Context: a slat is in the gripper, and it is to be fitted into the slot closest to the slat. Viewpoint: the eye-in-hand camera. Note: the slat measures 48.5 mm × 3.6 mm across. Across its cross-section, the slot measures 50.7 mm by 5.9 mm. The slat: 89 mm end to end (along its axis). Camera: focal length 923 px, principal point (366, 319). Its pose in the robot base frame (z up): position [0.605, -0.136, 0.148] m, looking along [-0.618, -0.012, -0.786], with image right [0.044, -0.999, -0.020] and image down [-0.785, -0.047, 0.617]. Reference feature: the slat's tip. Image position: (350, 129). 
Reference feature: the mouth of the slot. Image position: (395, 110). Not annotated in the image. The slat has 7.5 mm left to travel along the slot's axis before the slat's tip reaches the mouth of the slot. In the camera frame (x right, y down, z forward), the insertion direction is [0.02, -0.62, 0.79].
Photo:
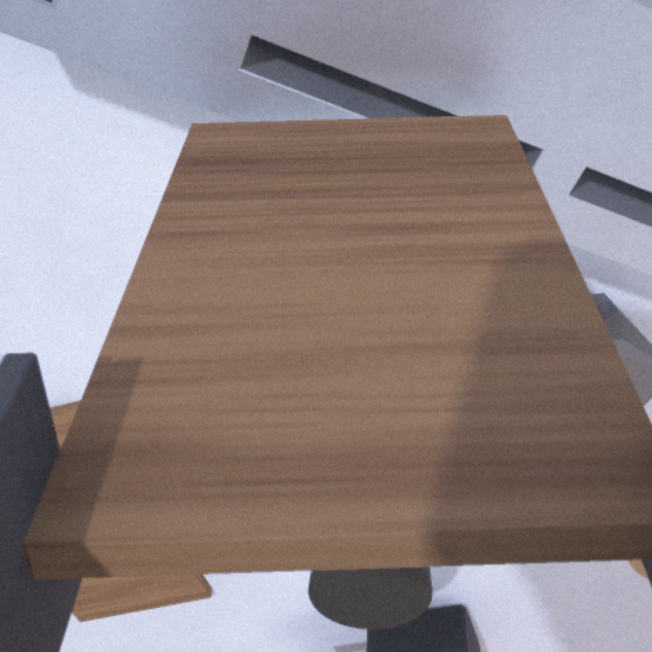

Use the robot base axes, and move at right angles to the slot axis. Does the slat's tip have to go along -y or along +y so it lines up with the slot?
-y
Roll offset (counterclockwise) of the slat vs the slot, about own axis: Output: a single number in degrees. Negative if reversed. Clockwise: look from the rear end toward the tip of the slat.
23.3
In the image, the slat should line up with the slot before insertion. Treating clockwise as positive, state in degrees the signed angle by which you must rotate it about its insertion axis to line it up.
+23.3°
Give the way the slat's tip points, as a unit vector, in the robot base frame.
[-0.12, 0.04, -0.99]
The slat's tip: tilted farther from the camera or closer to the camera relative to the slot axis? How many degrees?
farther, 6.9 deg
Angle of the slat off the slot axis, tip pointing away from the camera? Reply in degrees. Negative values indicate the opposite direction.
6.9
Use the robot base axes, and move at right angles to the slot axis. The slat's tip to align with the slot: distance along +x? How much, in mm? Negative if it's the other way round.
0.0
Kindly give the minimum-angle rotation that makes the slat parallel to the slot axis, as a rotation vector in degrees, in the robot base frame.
[-2, -7, 0]
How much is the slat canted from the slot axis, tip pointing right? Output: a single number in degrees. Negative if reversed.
-2.4
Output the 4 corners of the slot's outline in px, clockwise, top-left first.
(251, 35), (542, 150), (526, 179), (239, 69)
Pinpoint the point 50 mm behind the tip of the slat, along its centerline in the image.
(354, 288)
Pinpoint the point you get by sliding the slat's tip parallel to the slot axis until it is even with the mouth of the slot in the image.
(351, 108)
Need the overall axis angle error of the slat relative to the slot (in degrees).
7.3 deg
